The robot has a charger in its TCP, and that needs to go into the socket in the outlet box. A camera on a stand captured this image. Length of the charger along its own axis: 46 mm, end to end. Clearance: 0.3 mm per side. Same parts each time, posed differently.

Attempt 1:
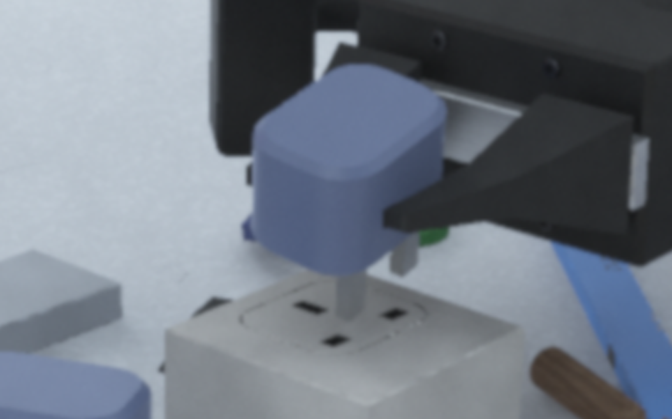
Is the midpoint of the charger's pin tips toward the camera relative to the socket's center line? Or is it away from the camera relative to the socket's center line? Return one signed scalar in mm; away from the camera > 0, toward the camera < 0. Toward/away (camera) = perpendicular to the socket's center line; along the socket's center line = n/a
0.9
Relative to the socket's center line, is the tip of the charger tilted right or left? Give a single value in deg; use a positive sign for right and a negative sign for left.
-0.7
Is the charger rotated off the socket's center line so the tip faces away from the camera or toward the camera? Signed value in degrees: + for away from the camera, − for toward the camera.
14.4

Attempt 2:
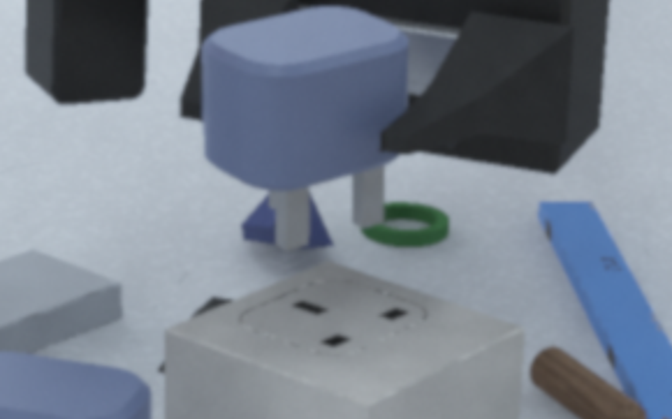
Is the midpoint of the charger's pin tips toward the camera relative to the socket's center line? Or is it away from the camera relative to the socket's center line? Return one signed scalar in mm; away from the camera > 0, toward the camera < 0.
-0.5
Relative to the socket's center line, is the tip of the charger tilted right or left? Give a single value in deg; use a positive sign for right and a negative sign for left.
1.1
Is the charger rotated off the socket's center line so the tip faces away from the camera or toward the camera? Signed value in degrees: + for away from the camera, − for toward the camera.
2.1

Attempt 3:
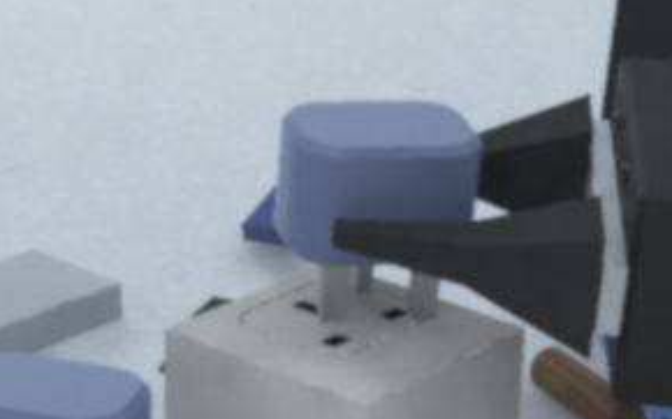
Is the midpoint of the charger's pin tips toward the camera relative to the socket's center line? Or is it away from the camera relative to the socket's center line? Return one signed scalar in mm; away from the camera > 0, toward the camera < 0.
7.8
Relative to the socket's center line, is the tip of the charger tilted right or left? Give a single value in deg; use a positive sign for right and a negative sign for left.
-2.5
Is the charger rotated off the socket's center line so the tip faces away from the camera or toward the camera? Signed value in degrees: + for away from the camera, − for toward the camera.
2.4

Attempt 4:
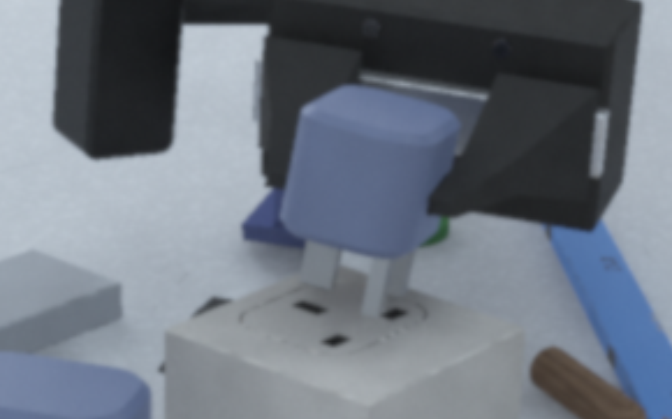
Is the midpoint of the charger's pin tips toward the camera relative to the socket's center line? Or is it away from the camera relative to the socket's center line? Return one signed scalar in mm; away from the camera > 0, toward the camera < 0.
2.0
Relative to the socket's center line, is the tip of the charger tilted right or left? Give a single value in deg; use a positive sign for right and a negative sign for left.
-9.5
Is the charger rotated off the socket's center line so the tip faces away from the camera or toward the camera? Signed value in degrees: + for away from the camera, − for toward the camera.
-6.5

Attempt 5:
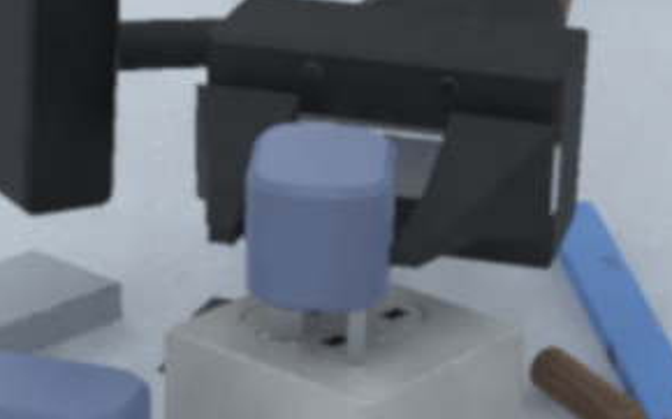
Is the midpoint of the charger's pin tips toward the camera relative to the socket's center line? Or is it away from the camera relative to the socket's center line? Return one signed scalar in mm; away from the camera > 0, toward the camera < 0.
-14.7
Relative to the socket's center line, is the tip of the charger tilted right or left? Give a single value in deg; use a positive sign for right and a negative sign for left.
0.0
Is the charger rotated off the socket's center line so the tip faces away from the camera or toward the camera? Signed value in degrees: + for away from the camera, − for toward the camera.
0.0

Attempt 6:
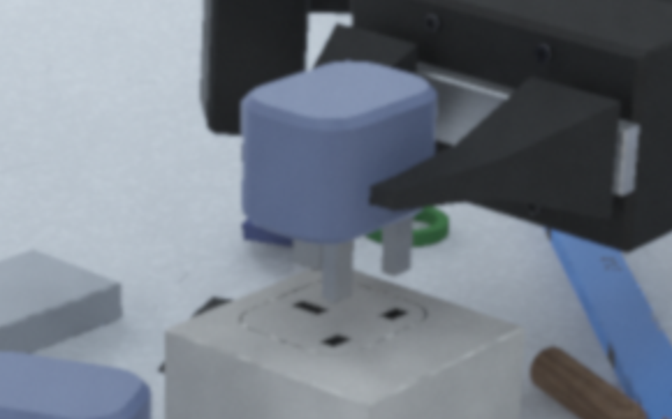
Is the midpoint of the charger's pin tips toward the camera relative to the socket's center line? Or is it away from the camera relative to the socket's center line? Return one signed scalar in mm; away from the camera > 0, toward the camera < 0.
0.0
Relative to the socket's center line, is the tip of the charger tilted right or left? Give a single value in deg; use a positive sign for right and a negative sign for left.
0.0
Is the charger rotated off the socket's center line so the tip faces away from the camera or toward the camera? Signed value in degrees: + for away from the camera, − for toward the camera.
0.0

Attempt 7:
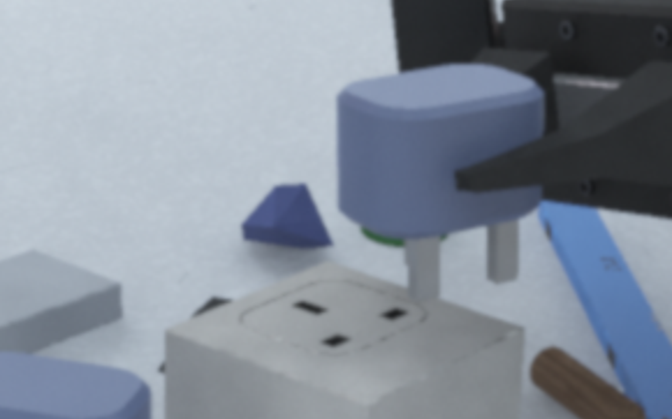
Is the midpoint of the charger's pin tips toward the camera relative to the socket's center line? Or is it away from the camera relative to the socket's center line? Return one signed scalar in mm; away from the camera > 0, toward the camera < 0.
-13.3
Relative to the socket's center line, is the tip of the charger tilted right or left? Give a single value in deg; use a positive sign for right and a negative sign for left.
2.6
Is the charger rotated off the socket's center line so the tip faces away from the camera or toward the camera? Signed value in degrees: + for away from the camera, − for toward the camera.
-3.4

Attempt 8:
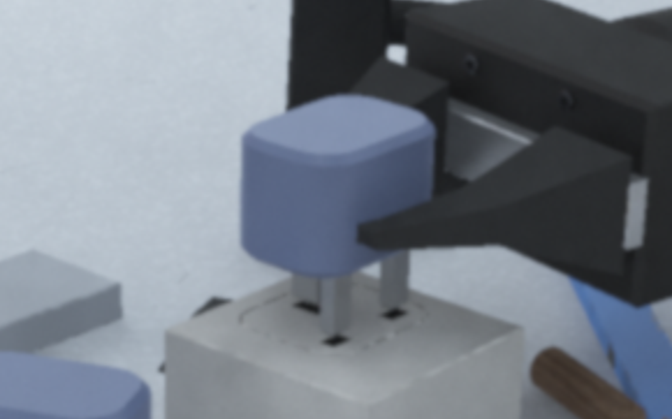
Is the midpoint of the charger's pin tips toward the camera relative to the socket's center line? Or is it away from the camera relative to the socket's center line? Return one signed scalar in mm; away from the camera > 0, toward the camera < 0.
0.2
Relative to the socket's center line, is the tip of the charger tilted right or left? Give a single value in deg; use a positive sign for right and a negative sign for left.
0.1
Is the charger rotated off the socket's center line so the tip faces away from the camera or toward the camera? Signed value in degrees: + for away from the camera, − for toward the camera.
-0.1
